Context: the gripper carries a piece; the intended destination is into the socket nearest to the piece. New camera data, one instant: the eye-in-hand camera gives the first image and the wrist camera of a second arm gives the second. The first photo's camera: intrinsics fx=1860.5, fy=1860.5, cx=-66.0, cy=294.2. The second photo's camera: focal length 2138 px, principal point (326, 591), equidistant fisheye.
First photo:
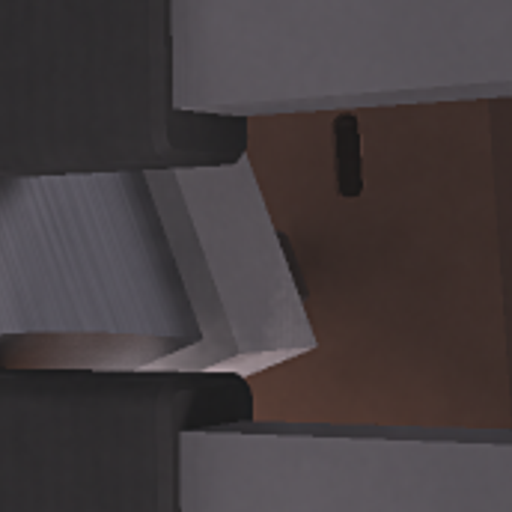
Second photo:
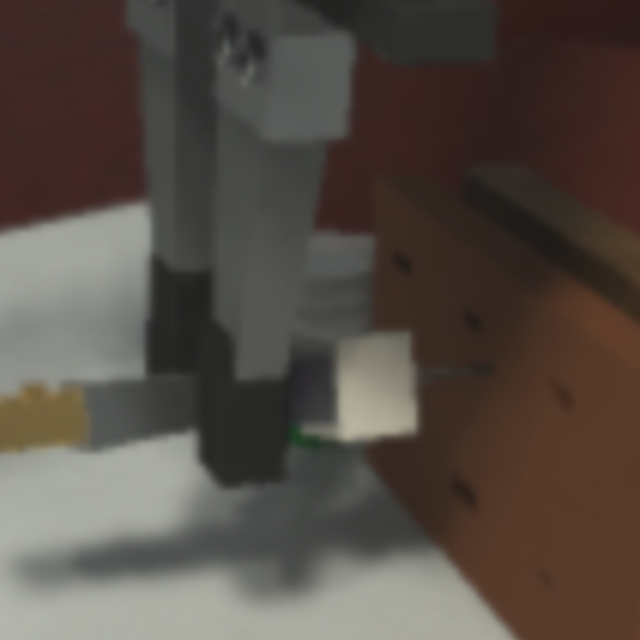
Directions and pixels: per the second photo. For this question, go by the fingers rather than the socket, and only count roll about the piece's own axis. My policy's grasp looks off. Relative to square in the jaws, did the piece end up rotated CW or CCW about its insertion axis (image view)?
CCW
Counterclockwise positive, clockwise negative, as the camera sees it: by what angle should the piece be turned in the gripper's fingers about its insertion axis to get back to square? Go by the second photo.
-21°
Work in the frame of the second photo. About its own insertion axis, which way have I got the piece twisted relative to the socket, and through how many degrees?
Counterclockwise, through 15 degrees.
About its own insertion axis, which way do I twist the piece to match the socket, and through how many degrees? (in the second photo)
Clockwise, through 15 degrees.
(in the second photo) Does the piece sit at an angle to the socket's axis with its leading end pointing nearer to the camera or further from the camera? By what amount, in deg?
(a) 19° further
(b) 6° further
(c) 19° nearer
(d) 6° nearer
b
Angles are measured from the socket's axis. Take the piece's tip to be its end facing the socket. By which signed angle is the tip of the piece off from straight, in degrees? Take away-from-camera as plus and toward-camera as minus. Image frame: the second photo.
+6°
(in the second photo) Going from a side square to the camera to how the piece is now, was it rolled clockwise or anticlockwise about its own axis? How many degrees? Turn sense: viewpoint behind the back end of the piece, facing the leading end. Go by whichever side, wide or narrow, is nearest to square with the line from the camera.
Hard to tell from this view: somewhere between 16° clockwise and 55° anticlockwise. A closer look or another angle would help.
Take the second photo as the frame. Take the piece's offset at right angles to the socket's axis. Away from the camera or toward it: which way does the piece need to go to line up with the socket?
away
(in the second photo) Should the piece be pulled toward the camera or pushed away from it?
pushed
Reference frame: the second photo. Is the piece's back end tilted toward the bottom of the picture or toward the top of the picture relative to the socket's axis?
Down
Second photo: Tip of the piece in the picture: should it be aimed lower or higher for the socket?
lower
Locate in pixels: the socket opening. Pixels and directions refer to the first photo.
(347, 156)
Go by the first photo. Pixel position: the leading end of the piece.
(291, 267)
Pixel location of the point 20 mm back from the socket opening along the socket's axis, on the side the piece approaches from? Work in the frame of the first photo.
(202, 105)
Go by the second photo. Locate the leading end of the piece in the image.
(487, 370)
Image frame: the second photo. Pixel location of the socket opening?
(473, 322)
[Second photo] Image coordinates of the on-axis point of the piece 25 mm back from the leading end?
(309, 389)
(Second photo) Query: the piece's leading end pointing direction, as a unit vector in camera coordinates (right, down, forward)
[0.93, -0.14, 0.35]
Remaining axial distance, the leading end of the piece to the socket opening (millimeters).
0 mm
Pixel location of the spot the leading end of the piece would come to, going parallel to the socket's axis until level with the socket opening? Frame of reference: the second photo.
(489, 369)
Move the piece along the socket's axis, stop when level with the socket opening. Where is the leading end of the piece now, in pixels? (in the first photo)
(294, 267)
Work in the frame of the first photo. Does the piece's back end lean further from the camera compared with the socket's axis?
No
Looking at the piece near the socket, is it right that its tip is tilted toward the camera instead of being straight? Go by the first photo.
No
